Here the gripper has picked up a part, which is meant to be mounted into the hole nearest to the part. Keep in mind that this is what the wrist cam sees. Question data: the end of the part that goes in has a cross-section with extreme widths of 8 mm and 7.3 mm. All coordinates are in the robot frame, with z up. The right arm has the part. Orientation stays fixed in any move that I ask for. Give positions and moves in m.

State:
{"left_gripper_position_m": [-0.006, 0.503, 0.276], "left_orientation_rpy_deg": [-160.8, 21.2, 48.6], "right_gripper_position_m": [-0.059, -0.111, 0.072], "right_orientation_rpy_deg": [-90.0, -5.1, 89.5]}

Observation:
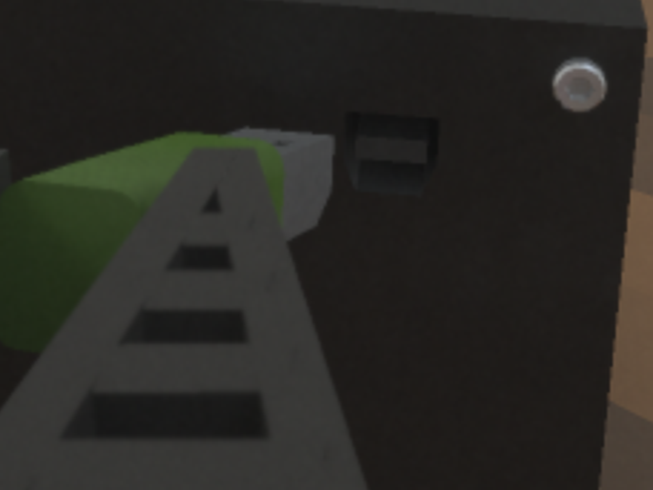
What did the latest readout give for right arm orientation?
[-90.0, -5.1, 89.5]
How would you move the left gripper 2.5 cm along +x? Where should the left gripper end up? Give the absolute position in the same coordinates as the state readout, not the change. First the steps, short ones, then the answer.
Now at [-0.006, 0.503, 0.276]
Move by [0.025, 0.000, 0.000]
x: -0.006 + 0.025 = 0.019
y: 0.503 + 0.000 = 0.503
z: 0.276 + 0.000 = 0.276
Answer: [0.019, 0.503, 0.276]
